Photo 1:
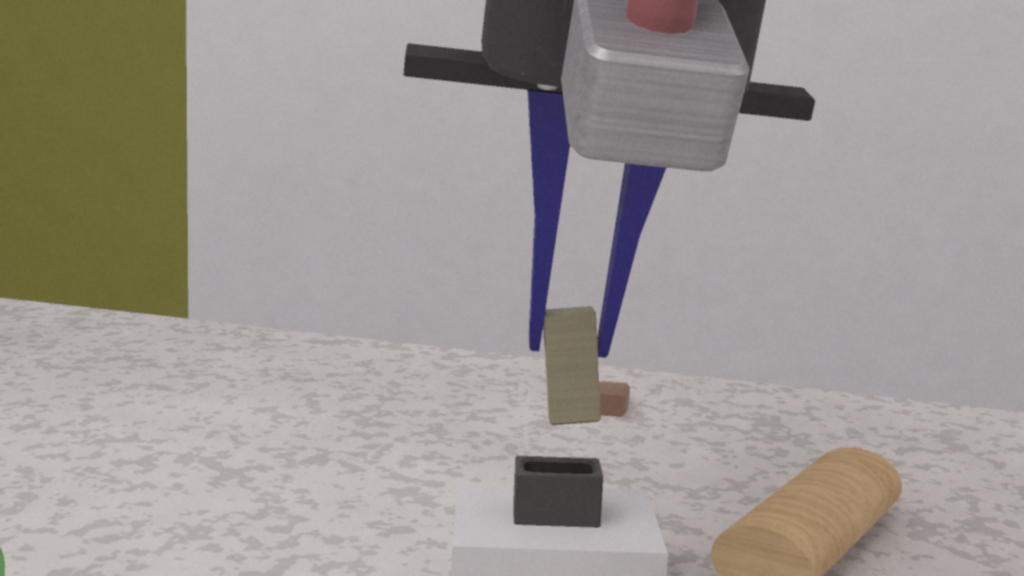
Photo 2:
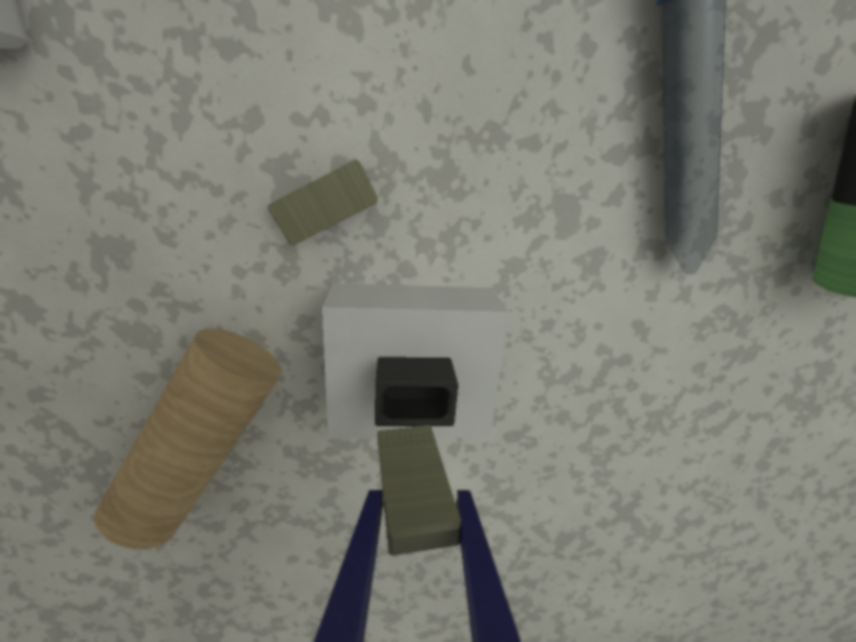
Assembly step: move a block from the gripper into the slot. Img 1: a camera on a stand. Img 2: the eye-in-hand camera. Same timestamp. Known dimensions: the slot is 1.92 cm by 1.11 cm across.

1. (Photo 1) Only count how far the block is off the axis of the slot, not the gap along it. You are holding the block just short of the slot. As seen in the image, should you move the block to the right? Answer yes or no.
No

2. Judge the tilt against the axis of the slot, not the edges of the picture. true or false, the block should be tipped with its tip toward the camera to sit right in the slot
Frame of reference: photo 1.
true

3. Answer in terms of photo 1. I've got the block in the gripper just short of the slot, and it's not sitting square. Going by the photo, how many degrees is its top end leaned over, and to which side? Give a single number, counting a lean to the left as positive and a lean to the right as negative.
6°

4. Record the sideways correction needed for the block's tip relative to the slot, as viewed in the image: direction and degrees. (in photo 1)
Left, 6°

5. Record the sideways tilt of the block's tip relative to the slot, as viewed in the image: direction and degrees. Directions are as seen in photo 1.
Right, 6°
